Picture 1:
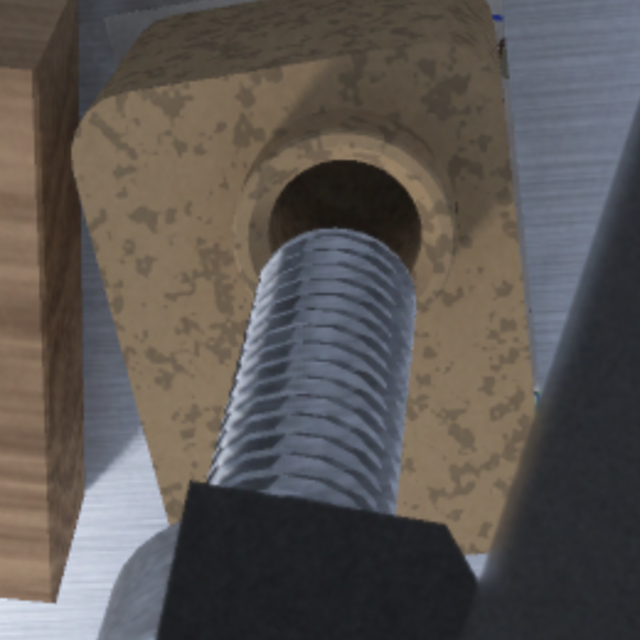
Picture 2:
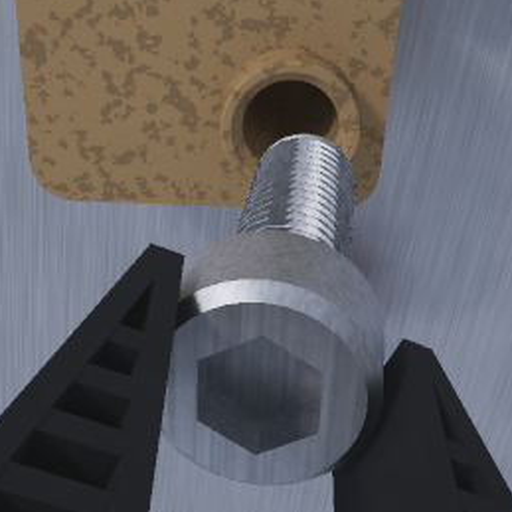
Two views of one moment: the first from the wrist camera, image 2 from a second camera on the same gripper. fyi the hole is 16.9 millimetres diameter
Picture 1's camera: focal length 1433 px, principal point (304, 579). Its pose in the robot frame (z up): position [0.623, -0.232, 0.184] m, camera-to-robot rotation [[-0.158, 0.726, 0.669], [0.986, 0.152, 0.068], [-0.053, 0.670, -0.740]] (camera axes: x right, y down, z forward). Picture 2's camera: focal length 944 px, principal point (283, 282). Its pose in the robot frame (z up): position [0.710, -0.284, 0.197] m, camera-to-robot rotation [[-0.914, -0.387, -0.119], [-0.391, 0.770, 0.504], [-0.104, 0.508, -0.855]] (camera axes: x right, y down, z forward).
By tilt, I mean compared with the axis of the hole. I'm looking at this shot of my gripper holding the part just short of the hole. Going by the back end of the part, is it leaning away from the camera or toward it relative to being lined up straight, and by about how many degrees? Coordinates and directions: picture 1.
Away from the camera, 8°

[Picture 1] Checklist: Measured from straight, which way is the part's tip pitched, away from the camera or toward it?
The tip is pitched 8° toward the camera.

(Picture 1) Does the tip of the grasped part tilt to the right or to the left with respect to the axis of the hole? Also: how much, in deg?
Right, 1°

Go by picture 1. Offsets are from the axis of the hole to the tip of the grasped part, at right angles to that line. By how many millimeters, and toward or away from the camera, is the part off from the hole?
2 mm toward the camera.
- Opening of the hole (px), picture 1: (343, 242)
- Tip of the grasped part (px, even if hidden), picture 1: (337, 297)
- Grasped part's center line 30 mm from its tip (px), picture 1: (302, 491)
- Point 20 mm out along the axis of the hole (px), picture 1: (332, 318)
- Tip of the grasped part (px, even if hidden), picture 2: (305, 180)
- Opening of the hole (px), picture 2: (291, 131)
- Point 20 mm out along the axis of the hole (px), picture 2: (296, 180)
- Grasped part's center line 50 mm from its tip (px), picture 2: (270, 345)
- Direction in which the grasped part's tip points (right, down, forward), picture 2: [0.10, -0.46, 0.88]
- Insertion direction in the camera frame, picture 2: [-0.03, -0.52, 0.86]
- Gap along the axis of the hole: 18 mm
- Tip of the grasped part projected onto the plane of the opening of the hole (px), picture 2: (299, 134)
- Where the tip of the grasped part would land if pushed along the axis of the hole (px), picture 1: (347, 228)

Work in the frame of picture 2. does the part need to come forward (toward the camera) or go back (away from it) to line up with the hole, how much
forward, 1 mm

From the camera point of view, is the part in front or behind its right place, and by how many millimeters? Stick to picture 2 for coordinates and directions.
Behind, 1 mm

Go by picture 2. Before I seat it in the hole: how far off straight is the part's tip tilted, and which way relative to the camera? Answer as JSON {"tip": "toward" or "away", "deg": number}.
{"tip": "away", "deg": 5}

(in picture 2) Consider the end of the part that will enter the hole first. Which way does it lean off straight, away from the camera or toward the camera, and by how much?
Away from the camera, 5°
